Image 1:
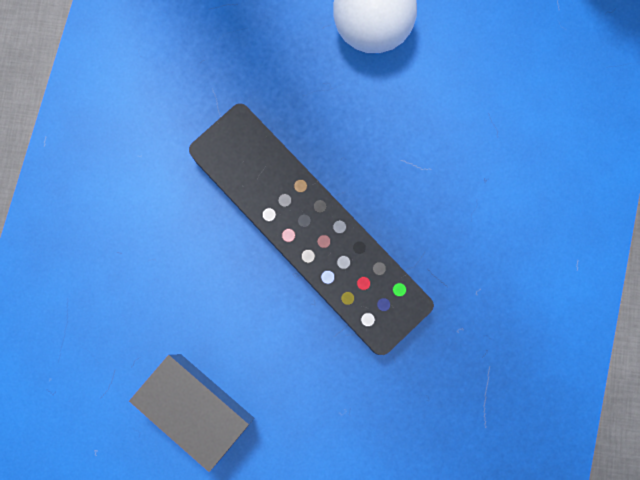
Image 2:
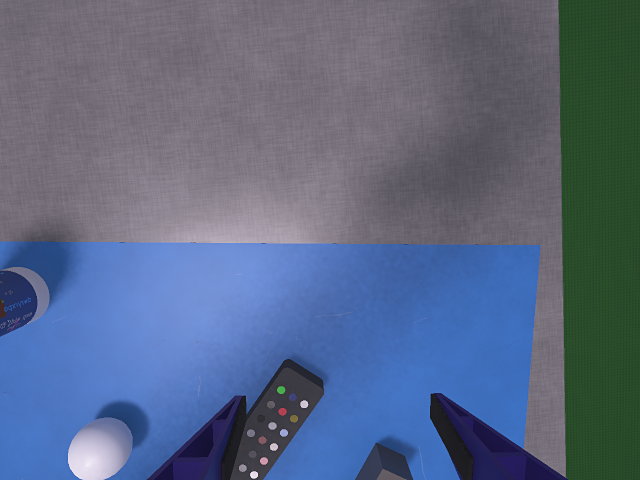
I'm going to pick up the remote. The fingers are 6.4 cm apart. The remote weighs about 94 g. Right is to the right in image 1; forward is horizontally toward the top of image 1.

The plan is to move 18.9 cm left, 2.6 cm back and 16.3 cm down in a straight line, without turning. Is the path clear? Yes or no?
Yes
